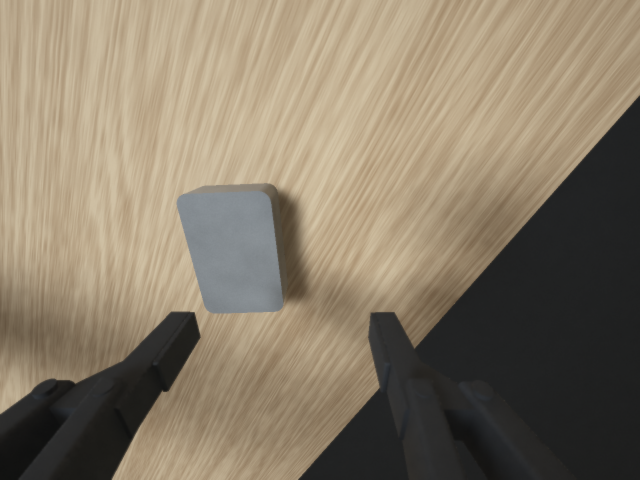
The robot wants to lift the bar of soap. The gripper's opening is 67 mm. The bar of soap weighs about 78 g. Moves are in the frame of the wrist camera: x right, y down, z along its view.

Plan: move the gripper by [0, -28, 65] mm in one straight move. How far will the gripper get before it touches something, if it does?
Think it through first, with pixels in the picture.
Path of the gripper's tip: [283, 324] to [298, 248]
Height above the table: 79 mm to 9 mm
After 55 mm, a finger hits the bar of soap at [237, 250].
Answer: About 55 mm

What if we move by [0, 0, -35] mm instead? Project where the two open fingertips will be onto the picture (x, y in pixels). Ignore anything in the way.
[127, 372] and [395, 373]

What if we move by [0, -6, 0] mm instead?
[198, 308] and [369, 308]
